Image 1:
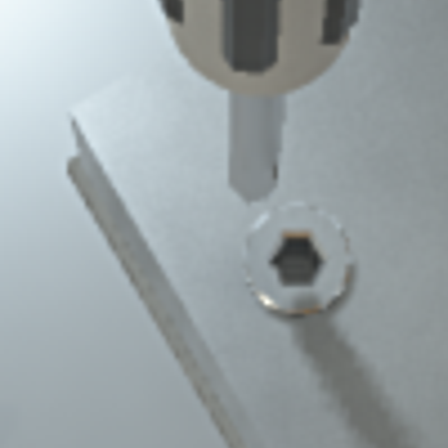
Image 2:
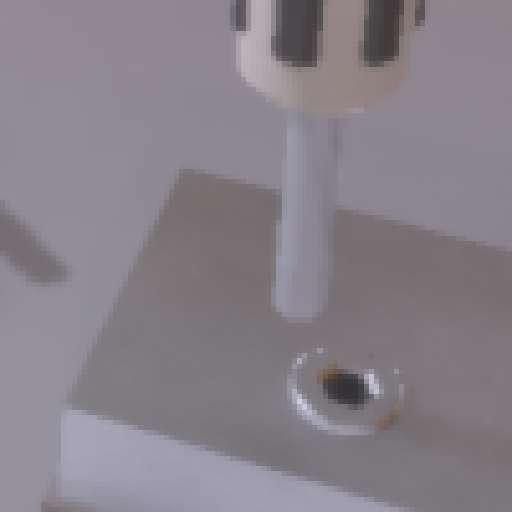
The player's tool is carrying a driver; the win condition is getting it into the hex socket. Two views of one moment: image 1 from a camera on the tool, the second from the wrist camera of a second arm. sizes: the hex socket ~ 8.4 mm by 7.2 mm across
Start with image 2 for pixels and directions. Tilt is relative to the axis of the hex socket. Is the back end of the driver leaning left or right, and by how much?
Left, 3°
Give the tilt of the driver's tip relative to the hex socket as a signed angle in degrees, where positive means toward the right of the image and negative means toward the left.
+3°
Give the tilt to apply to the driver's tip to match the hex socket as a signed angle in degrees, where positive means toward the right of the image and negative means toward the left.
-3°
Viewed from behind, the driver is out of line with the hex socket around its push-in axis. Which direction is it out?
Counterclockwise
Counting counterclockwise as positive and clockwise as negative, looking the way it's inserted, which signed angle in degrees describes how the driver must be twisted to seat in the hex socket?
-14°
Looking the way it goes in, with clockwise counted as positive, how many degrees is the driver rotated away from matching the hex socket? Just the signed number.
-14
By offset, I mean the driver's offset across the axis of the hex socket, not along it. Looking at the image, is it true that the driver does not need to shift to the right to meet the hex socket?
No
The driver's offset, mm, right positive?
-9.1 mm
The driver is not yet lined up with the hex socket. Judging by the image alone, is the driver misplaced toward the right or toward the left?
Toward the left
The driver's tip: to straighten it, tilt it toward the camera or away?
Away, by 2°.
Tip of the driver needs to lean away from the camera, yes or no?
Yes
